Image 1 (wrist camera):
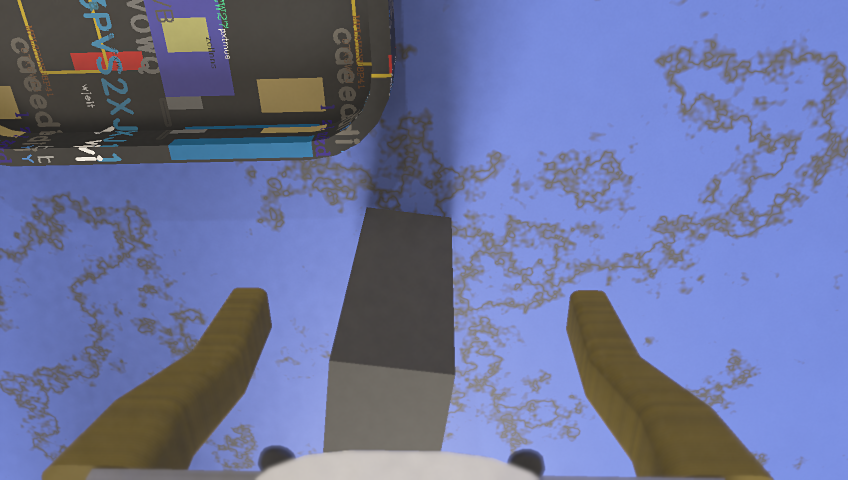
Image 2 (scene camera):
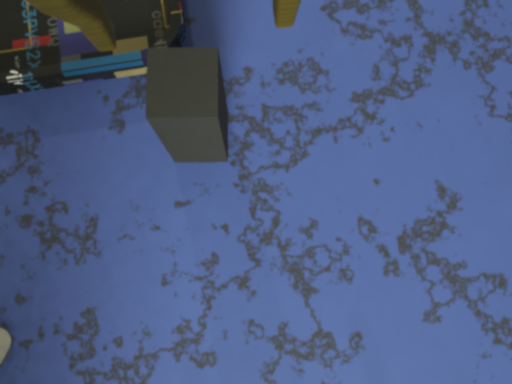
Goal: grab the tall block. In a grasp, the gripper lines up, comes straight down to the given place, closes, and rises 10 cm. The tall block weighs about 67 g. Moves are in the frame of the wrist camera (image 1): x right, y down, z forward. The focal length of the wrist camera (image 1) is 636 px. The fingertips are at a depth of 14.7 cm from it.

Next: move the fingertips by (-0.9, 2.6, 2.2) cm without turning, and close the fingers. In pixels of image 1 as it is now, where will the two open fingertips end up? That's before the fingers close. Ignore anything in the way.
(257, 397) and (515, 401)

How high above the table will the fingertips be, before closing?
7.0 cm

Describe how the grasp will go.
It's held firmly, and lifts cleanly.
